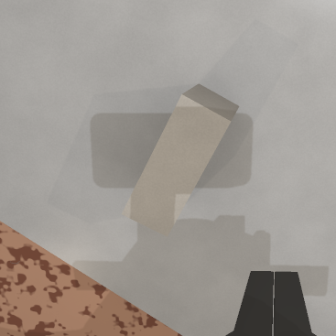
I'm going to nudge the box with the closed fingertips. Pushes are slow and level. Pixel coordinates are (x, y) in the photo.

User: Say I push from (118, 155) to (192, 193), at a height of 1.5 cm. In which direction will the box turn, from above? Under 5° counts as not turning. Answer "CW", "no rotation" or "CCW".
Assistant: CCW
